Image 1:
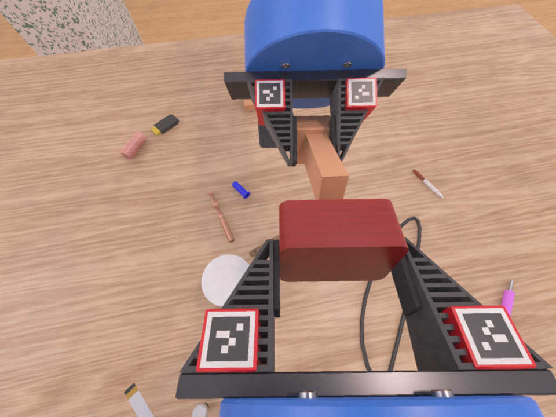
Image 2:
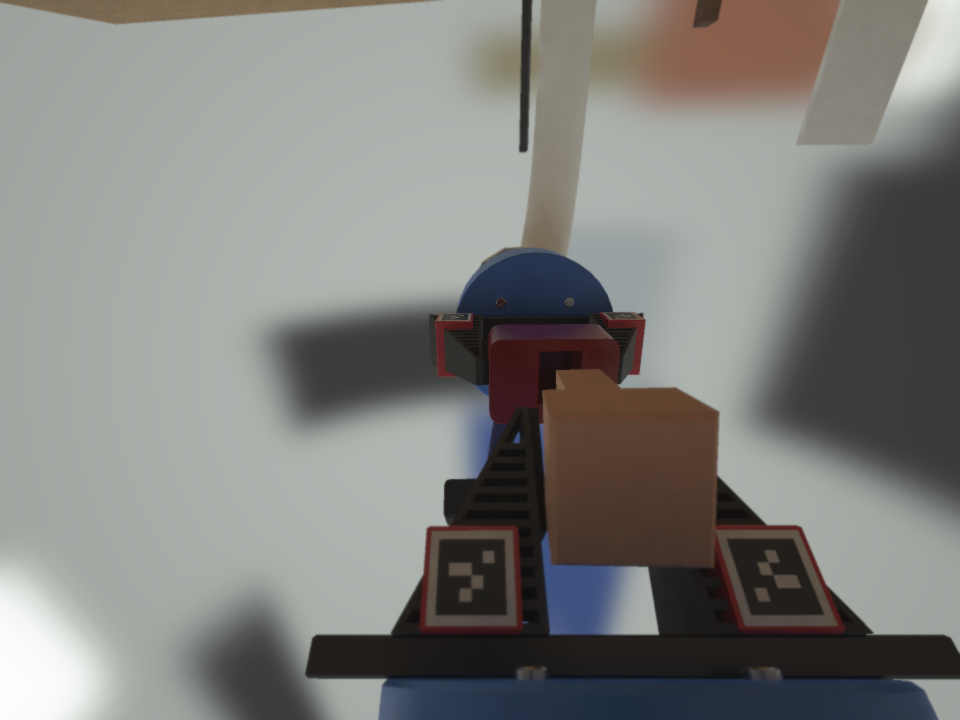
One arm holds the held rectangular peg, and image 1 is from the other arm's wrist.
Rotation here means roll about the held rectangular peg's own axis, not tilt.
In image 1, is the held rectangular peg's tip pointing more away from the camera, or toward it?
toward
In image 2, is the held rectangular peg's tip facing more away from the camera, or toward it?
away
